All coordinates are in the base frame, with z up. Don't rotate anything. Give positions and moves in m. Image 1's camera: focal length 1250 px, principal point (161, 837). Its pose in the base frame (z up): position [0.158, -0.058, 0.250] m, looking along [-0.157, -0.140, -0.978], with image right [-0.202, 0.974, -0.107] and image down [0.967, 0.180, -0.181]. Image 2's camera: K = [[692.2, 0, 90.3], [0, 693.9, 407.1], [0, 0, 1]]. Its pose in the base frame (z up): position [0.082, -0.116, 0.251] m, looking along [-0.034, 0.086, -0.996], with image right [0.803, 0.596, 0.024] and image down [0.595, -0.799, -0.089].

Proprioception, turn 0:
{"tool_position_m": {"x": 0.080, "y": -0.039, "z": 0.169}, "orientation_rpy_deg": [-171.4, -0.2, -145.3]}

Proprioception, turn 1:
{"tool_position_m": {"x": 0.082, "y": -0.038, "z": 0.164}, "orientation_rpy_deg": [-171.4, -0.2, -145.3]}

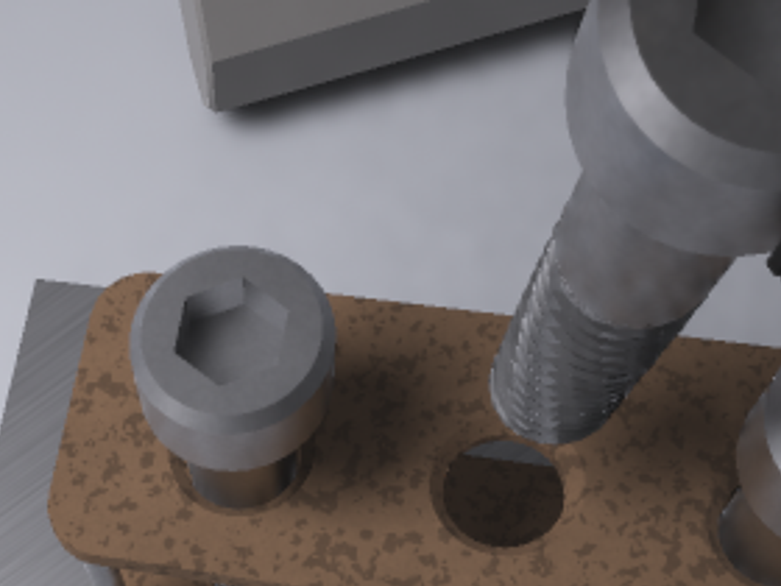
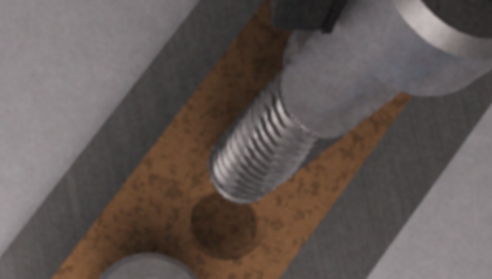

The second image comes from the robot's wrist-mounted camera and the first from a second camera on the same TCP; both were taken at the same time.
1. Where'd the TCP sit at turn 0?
{"x": 0.080, "y": -0.039, "z": 0.169}
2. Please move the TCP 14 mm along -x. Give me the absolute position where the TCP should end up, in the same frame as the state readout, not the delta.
{"x": 0.068, "y": -0.038, "z": 0.164}
